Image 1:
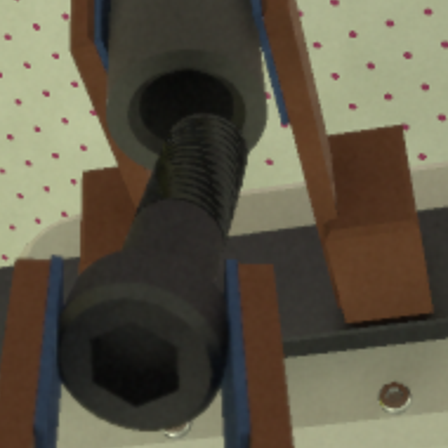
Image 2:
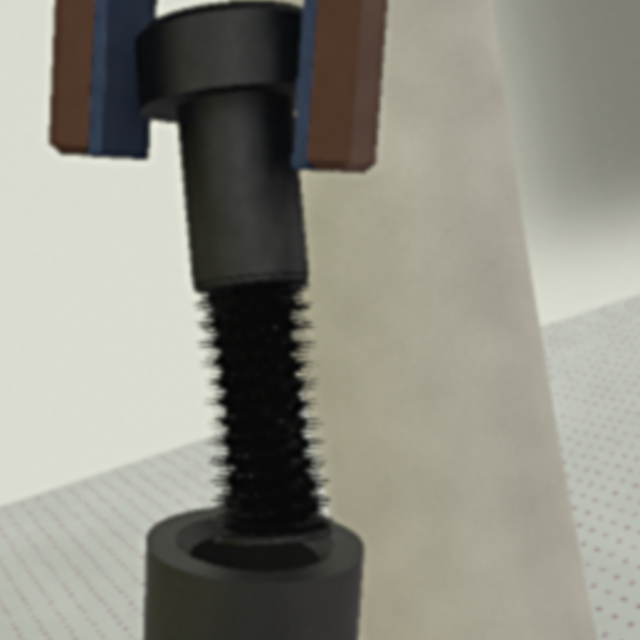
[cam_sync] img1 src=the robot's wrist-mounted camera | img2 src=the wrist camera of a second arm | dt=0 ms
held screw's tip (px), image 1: (207, 149)
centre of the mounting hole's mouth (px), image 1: (186, 115)
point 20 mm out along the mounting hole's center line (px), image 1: (191, 235)
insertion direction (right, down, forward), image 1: [0.01, -0.57, 0.82]
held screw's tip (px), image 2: (274, 540)
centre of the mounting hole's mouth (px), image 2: (255, 541)
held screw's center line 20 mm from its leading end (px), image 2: (252, 296)
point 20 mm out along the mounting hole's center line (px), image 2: (266, 310)
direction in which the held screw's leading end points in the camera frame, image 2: [0.09, 1.00, -0.01]
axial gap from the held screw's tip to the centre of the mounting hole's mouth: 2 mm
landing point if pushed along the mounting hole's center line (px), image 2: (273, 560)
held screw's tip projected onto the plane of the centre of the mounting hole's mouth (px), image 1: (206, 140)
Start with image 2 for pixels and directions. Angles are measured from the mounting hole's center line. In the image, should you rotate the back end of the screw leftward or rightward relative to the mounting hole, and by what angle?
Rightward, 8°
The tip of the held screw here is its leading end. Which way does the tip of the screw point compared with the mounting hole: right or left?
Right
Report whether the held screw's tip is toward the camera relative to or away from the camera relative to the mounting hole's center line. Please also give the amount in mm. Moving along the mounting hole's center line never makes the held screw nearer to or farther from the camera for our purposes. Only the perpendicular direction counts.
toward, 4 mm
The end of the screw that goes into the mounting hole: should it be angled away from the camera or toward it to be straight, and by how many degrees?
Away from the camera, 15°
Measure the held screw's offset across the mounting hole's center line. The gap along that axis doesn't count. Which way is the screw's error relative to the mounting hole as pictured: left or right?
Right
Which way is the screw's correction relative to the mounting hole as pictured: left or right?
Left
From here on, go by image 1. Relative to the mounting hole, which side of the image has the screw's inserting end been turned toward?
Right
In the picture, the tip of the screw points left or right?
right
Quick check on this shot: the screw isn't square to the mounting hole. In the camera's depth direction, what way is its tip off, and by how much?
Away from the camera, 14°
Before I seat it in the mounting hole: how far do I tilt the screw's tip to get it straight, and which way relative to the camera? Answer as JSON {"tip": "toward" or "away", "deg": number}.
{"tip": "toward", "deg": 14}
